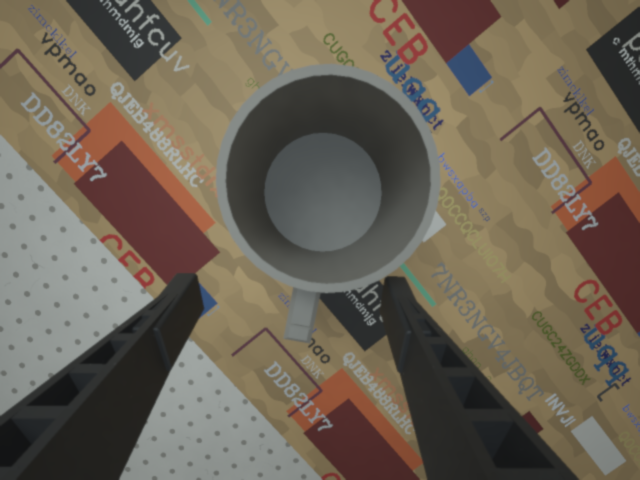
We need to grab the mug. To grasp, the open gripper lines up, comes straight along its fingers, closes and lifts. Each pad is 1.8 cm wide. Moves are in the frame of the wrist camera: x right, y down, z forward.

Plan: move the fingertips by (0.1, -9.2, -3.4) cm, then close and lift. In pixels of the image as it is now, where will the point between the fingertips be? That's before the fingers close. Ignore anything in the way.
(285, 35)

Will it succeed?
No

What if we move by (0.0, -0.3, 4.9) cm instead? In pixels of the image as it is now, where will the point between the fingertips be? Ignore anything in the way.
(299, 273)

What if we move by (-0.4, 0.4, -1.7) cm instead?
(277, 312)

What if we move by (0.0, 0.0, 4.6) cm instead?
(299, 279)

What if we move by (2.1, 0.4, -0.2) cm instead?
(338, 303)

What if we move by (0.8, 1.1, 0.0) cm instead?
(309, 318)

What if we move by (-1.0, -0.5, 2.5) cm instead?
(278, 274)

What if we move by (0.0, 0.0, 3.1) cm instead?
(297, 282)
